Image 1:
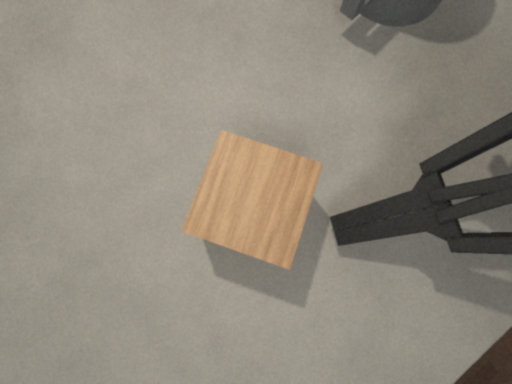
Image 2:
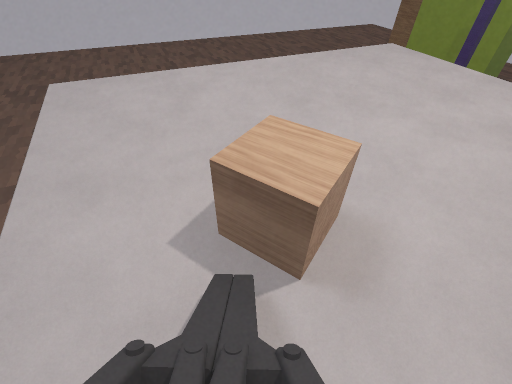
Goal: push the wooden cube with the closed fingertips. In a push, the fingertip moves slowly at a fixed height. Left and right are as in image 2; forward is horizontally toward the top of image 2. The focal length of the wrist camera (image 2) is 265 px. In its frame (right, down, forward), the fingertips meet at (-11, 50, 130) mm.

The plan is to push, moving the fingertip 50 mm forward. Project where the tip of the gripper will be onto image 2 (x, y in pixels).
(238, 217)

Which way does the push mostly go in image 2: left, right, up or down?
up

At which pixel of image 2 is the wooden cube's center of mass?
(284, 192)

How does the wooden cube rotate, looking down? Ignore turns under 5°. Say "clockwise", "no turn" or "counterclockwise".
clockwise
